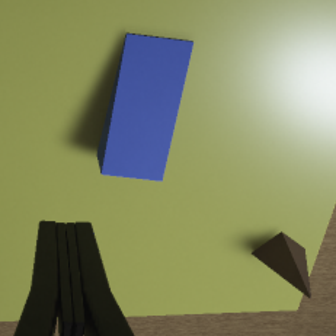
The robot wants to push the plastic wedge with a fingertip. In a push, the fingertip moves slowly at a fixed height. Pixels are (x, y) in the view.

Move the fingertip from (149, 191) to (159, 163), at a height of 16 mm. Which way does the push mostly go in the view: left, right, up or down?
up

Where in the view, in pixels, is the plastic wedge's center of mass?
(138, 124)

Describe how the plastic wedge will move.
It slides, and turns counterclockwise by about 10° (seen from above).
